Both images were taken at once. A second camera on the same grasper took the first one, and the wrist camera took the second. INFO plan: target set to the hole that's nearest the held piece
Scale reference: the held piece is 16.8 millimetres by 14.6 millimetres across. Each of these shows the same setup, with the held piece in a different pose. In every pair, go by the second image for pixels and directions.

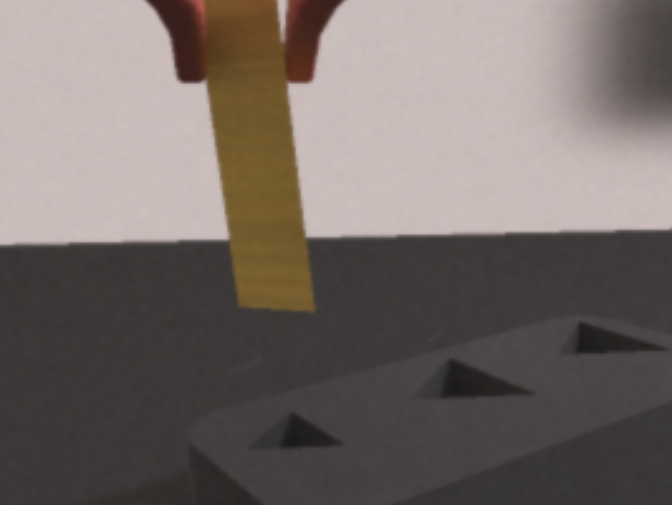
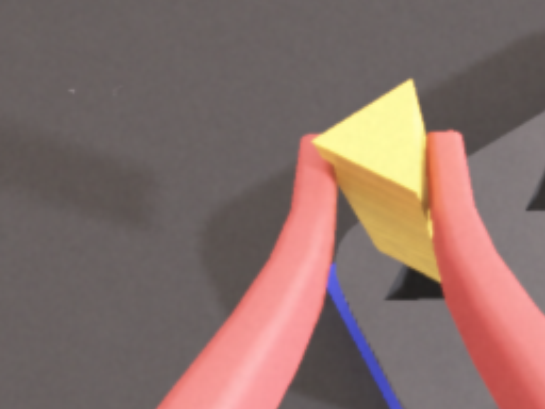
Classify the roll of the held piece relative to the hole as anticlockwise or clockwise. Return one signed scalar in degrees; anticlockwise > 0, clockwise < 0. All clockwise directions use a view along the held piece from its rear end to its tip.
-29

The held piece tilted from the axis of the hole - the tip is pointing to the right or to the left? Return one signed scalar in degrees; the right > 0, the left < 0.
+5
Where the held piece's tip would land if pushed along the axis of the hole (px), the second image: (423, 282)

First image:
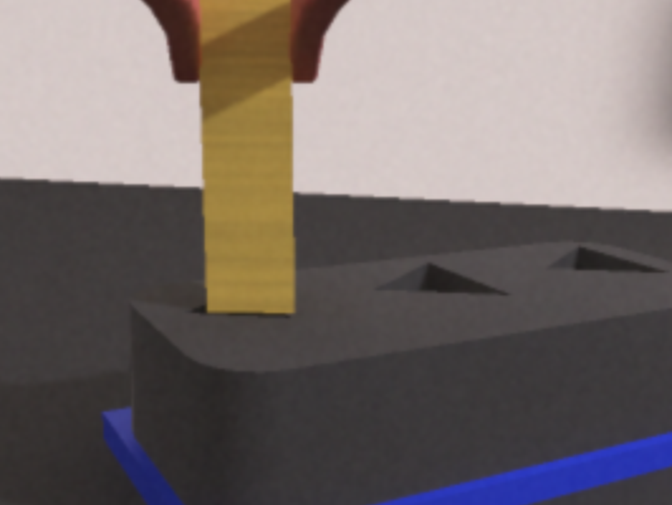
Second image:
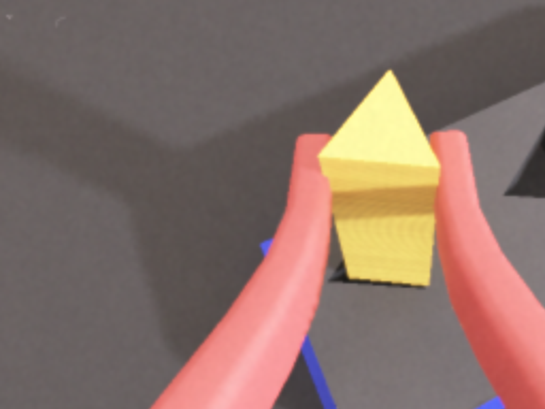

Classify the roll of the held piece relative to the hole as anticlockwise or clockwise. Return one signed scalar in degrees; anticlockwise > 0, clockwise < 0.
-2

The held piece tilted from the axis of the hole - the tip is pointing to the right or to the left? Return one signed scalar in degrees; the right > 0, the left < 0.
+2
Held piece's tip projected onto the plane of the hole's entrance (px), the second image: (391, 258)

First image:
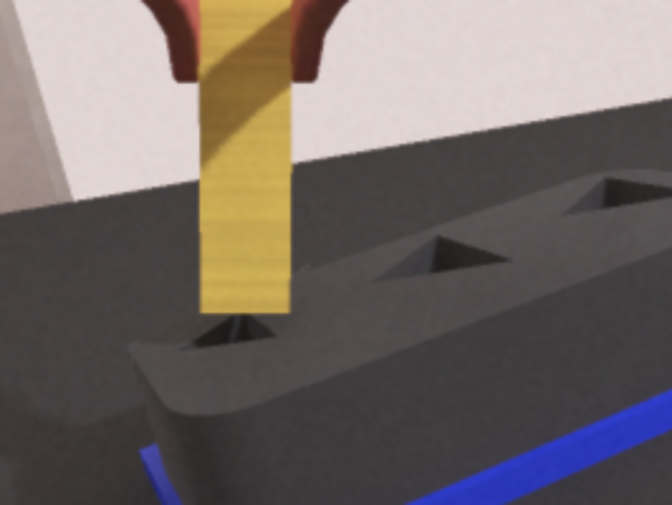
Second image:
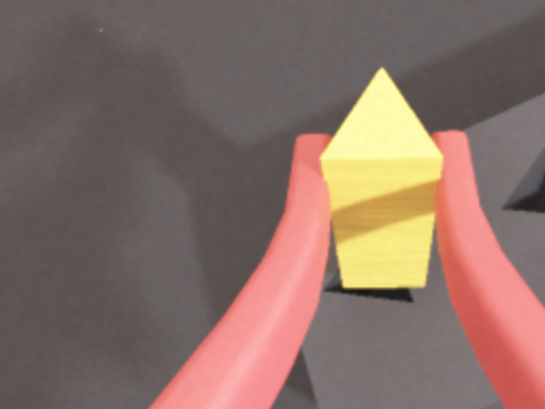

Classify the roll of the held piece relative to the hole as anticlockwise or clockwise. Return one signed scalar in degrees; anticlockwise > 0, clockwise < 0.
+10

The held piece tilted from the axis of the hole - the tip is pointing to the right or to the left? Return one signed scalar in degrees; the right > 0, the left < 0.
-13
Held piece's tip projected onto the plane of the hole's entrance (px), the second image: (389, 268)
